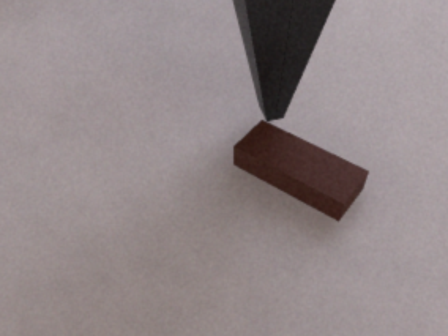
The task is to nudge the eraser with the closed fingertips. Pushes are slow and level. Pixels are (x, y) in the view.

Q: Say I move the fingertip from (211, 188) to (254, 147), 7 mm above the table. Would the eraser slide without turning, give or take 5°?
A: No
